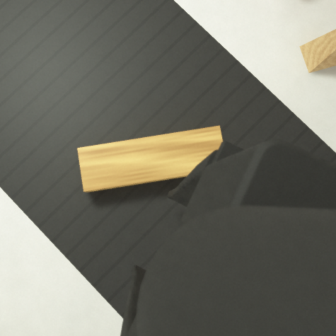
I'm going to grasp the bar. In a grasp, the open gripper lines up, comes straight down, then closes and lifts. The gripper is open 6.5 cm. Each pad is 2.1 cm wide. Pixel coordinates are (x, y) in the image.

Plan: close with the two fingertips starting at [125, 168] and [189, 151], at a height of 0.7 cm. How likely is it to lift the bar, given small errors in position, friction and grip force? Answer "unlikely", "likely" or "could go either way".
unlikely
